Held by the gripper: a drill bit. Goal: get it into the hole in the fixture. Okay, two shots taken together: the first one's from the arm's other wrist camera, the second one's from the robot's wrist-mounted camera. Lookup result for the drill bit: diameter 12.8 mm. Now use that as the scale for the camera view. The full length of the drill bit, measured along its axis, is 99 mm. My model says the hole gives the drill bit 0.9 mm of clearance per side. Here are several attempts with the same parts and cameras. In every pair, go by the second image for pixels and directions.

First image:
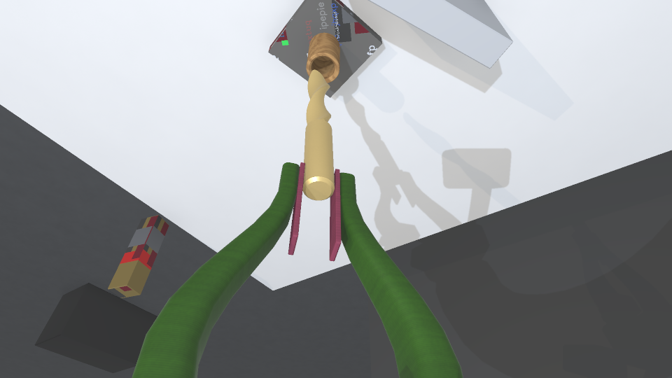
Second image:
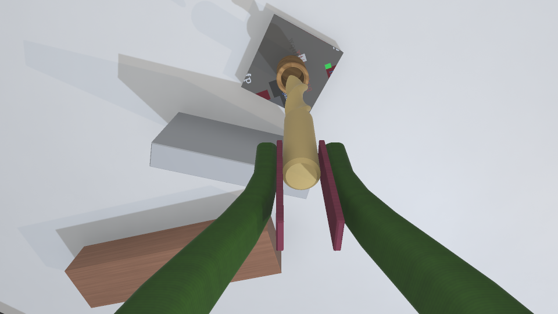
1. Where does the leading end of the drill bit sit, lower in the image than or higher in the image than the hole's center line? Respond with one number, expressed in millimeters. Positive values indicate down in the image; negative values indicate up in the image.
-0.1
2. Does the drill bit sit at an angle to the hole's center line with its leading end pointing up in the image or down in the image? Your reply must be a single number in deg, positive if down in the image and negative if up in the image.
-4.3
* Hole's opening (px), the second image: (292, 79)

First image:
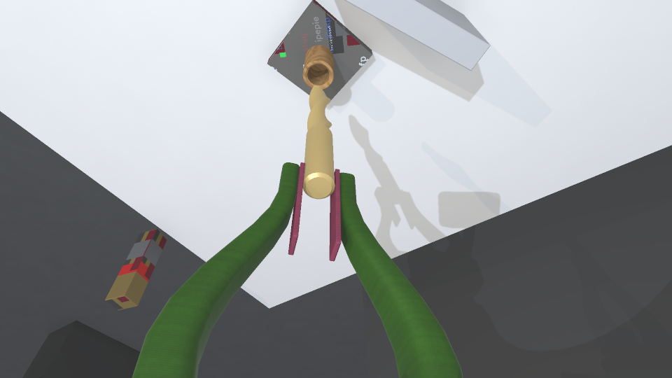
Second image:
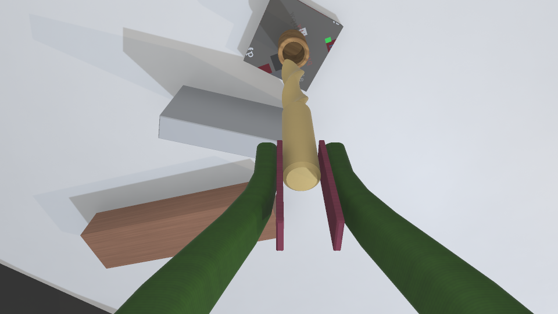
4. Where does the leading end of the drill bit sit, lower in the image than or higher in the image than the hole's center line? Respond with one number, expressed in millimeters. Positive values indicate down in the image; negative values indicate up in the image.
+1.1
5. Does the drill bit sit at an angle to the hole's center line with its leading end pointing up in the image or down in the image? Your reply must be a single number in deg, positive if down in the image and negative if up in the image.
-5.2
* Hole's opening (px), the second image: (293, 53)

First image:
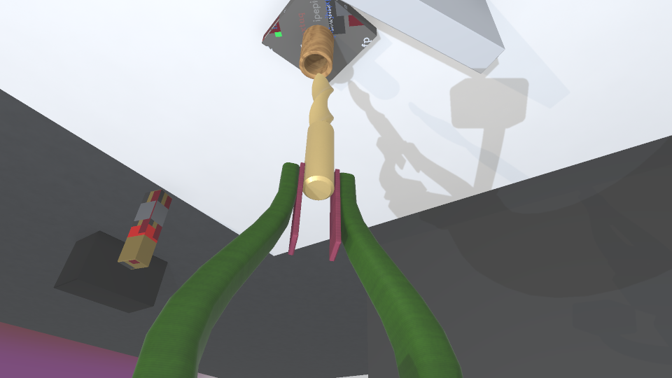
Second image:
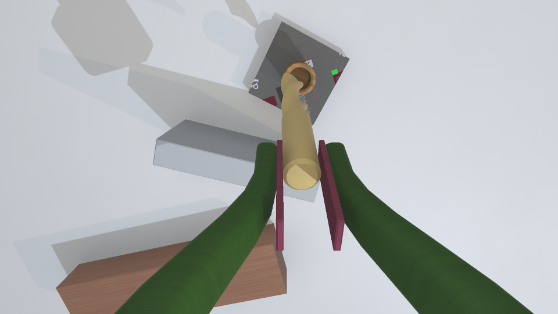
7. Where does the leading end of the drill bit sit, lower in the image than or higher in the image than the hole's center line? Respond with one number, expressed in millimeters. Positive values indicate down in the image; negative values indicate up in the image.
-0.2
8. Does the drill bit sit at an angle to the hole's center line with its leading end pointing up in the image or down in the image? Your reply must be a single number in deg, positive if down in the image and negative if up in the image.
-13.2
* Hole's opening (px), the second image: (299, 79)

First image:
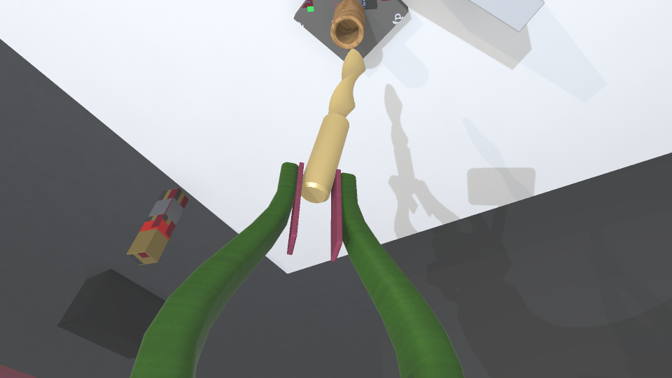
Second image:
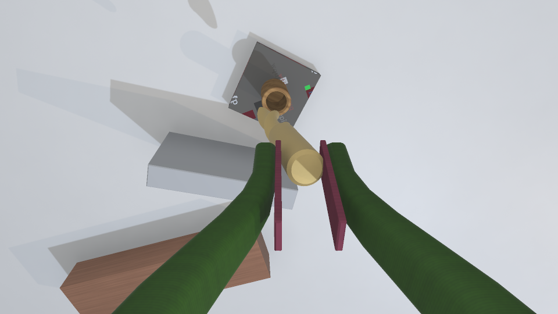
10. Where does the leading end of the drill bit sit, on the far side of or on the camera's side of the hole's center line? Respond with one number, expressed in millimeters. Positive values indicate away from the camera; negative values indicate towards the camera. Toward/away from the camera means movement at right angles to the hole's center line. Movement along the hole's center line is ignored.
-1.5
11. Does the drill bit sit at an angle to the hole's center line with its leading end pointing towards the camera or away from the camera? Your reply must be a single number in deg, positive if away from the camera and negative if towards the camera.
+6.8
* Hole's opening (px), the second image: (276, 102)

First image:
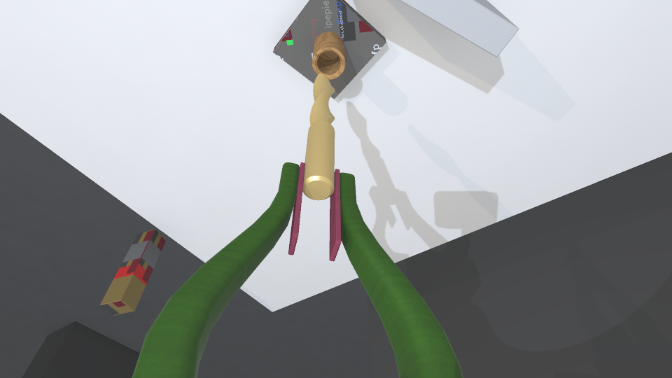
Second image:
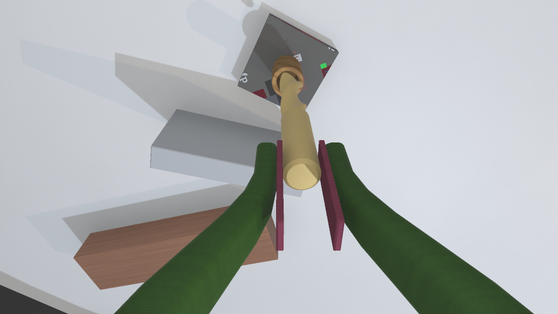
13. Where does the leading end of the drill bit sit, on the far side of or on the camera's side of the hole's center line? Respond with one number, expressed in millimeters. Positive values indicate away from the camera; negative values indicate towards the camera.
-5.7
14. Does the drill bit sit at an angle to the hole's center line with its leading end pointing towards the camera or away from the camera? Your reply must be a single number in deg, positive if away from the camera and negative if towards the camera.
-0.1
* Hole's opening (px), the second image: (287, 82)

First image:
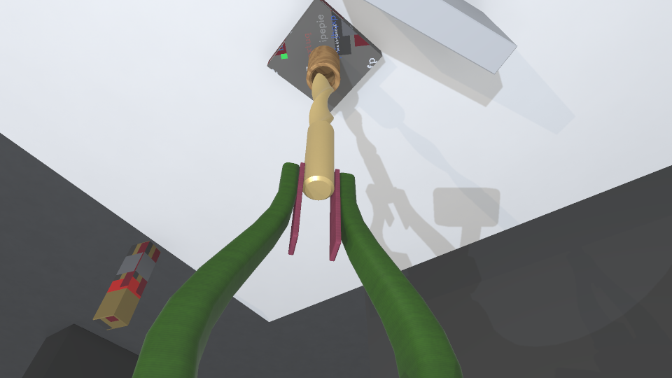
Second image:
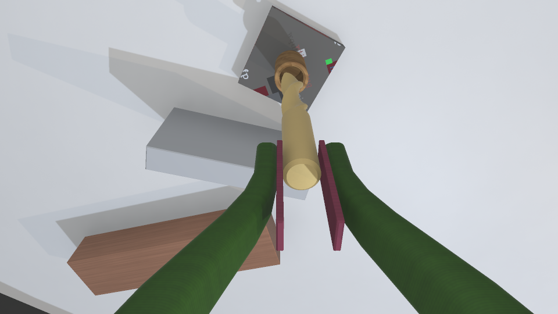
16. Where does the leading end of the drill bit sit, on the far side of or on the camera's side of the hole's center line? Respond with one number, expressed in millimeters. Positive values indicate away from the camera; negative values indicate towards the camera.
0.0
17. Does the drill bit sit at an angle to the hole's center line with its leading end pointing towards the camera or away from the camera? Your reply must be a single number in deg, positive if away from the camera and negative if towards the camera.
0.0
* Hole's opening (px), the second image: (291, 78)
